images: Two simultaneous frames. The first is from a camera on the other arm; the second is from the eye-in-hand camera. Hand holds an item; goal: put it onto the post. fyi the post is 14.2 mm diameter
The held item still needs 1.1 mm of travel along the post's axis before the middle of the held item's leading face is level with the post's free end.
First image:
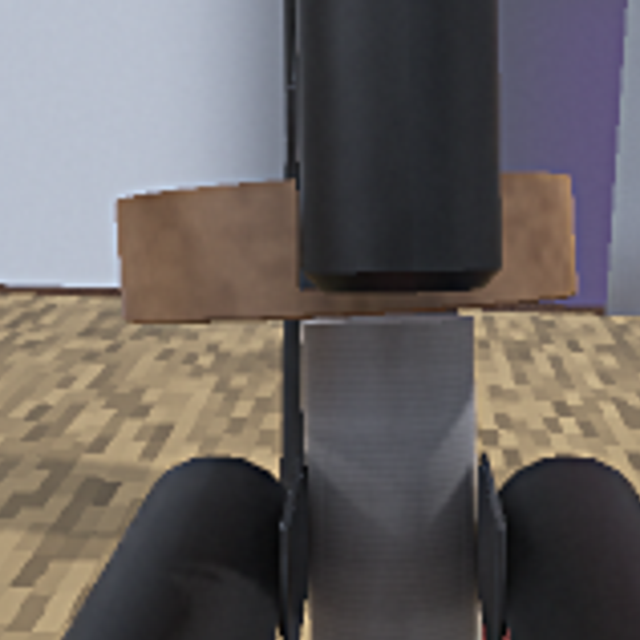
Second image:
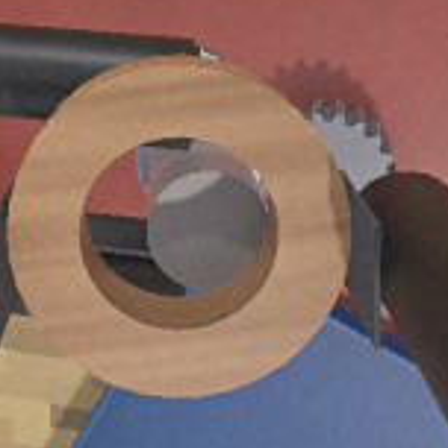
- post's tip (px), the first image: x=386, y=318
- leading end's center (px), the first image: x=351, y=307
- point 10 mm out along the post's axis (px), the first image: x=383, y=196
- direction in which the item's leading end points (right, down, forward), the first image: [0.05, 1.00, 0.01]
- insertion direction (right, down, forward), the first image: [0.03, 1.00, 0.02]
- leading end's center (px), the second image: x=176, y=209
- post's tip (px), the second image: x=208, y=231
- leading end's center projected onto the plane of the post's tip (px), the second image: x=176, y=206
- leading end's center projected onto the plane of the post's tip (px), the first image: x=351, y=322

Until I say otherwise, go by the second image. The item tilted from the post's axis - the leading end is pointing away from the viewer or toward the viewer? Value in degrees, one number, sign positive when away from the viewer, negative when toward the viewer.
+1

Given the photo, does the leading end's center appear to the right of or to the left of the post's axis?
left

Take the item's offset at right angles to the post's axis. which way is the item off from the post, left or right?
left

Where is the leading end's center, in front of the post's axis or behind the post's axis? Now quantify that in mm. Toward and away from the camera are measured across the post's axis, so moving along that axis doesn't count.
in front, 3 mm

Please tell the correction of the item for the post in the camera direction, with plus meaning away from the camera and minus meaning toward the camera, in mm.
+3 mm

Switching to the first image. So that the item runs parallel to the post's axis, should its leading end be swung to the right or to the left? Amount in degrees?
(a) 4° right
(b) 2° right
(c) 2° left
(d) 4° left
c

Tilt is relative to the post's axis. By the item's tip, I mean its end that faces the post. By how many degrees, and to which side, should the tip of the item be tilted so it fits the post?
2° to the left
